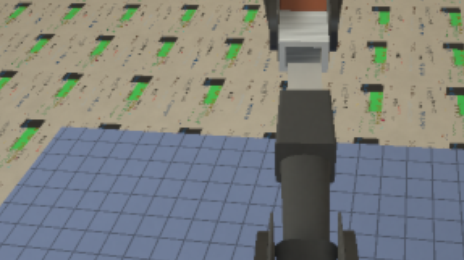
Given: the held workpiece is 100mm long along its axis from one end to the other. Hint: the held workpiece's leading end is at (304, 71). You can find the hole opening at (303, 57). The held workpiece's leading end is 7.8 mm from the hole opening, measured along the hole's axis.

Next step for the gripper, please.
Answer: It's lined up and straight, so guide it straight in.

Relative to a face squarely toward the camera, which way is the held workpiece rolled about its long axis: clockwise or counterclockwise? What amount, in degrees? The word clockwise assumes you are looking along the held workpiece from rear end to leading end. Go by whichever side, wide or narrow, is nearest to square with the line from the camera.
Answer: 1° clockwise

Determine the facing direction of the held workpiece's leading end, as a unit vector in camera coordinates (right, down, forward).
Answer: [0.03, -0.53, 0.85]

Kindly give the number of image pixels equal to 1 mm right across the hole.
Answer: 2.7

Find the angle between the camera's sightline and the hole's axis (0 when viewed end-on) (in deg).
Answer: 37

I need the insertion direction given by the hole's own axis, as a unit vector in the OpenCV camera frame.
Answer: [0.03, -0.53, 0.85]

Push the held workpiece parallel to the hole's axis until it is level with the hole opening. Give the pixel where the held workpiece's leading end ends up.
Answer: (304, 57)

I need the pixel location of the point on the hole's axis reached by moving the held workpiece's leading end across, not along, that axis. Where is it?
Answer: (303, 70)

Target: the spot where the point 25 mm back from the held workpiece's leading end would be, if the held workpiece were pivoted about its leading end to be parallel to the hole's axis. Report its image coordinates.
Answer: (304, 119)

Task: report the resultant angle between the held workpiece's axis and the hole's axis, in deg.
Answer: 0
